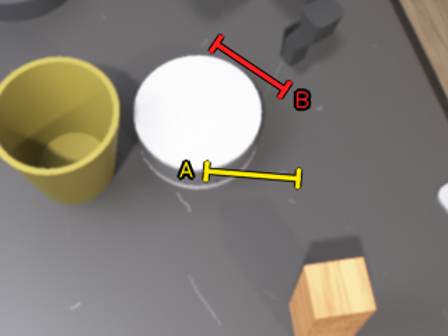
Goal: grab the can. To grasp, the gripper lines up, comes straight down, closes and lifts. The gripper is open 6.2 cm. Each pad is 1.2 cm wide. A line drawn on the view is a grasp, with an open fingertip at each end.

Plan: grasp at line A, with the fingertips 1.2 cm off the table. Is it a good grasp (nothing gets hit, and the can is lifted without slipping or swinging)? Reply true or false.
false
